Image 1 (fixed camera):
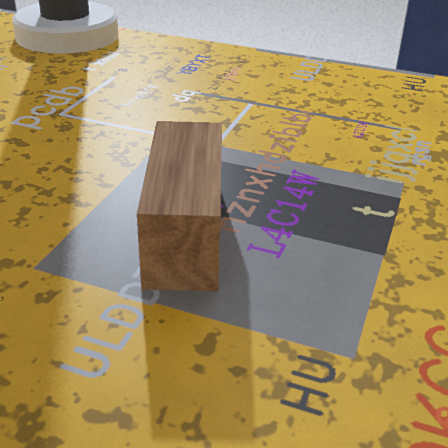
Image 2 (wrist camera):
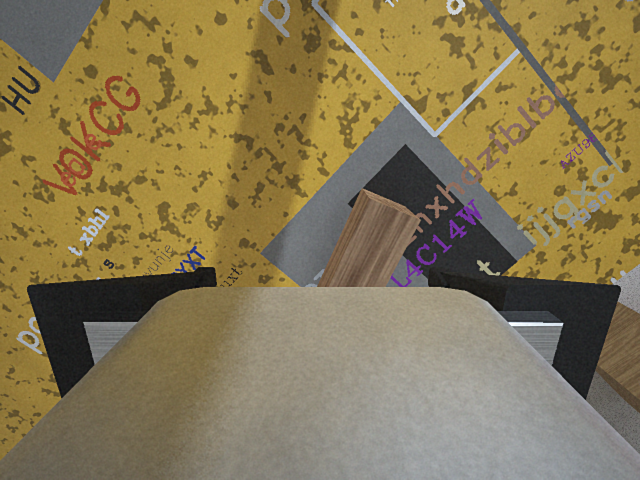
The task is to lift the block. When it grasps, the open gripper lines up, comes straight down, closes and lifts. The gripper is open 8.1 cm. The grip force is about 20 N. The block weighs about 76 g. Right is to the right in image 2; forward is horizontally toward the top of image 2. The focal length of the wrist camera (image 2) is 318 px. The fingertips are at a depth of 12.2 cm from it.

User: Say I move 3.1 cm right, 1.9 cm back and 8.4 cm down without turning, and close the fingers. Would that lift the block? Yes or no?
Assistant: Yes

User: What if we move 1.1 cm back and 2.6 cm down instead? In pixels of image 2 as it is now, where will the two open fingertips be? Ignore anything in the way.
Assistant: (236, 273) and (408, 273)

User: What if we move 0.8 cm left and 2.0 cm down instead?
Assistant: (213, 257) and (396, 257)

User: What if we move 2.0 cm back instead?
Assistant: (221, 321) and (422, 321)

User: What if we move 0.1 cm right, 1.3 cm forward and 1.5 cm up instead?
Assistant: (200, 260) and (449, 260)

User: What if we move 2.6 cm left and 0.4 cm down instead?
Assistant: (155, 271) and (359, 271)

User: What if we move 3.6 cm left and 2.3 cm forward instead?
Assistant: (111, 217) and (336, 217)

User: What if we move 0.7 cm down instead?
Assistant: (221, 268) and (422, 268)

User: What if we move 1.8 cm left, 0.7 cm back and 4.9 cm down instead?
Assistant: (213, 248) and (364, 248)
